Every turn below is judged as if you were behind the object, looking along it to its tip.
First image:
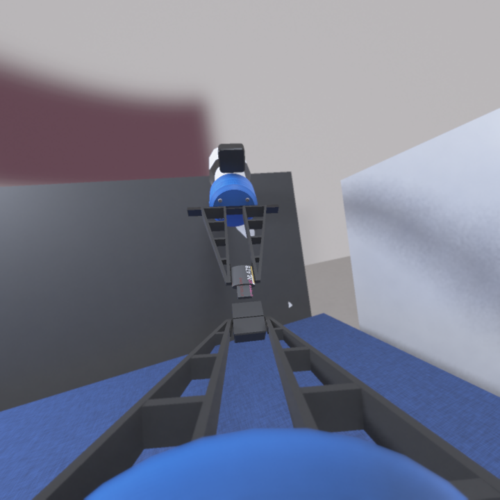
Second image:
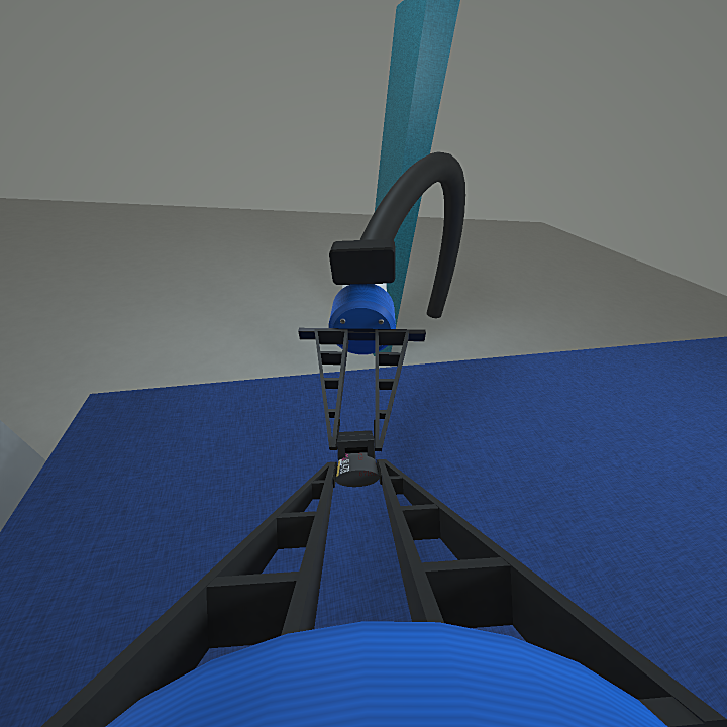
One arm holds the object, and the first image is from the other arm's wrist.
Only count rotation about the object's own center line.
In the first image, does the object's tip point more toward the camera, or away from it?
Toward
